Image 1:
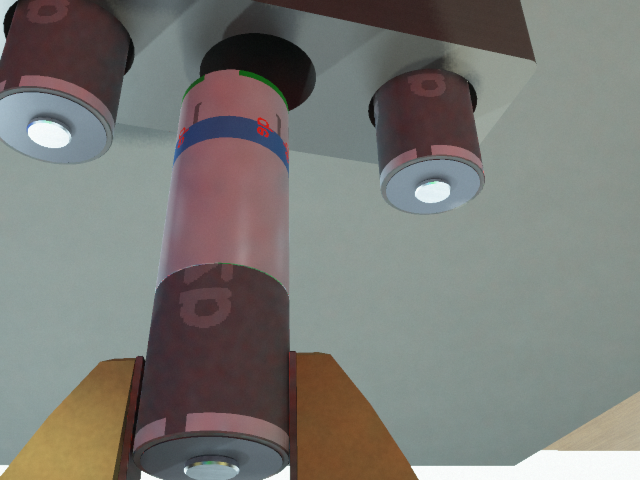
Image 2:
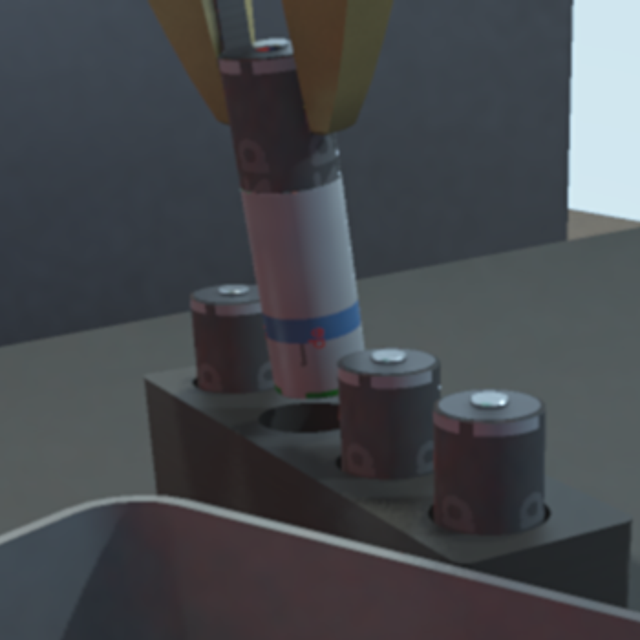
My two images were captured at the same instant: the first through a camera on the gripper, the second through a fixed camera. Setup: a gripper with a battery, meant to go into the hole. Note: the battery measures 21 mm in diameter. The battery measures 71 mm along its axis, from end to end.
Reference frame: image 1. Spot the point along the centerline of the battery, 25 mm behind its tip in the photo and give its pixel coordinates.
[229, 207]

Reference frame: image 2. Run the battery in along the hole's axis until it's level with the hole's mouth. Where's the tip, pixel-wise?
[323, 420]

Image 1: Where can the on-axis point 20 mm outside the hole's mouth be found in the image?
[255, 155]

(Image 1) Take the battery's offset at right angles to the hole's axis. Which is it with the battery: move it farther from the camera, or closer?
Move it closer to the camera, 0.7 mm.

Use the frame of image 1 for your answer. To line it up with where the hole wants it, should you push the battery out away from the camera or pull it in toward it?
Pull in

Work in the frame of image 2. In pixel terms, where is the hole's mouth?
[310, 417]

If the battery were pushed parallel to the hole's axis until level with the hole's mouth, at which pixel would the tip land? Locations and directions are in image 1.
[237, 78]

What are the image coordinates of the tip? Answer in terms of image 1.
[235, 111]

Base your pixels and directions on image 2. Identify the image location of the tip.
[321, 383]

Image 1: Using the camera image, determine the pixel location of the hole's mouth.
[258, 77]

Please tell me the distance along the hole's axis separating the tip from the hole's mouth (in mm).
8.7

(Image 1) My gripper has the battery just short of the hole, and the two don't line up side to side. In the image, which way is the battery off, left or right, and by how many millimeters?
Left, 4.2 mm

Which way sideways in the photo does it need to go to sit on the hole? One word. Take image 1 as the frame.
right

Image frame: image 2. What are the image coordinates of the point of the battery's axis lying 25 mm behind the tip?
[304, 273]

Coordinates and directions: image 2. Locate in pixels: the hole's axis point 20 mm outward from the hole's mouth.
[305, 330]

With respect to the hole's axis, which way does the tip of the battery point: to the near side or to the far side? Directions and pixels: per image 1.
Far side

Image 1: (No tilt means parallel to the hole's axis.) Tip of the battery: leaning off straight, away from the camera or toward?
Away

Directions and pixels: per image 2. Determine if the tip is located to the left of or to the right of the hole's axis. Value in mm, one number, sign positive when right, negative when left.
3.0

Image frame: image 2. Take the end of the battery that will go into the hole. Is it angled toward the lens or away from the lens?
Away from the lens
